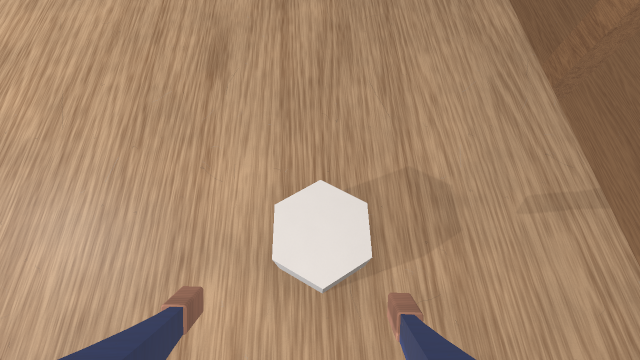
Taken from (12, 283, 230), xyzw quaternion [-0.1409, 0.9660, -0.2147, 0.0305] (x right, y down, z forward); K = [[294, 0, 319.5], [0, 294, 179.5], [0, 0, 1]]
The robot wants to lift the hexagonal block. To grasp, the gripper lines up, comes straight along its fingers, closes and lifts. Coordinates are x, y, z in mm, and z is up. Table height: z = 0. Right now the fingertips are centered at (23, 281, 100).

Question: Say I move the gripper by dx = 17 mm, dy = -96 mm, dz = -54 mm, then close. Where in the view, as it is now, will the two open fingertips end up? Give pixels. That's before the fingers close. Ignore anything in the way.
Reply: (268, 158) and (373, 161)

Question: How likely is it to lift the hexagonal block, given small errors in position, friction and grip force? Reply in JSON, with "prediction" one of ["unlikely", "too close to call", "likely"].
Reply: {"prediction": "unlikely"}

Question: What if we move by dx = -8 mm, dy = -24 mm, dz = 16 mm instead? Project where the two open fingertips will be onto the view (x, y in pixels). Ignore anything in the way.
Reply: (235, 239) and (427, 245)

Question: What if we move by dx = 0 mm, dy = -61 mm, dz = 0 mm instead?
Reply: (259, 171) and (411, 176)
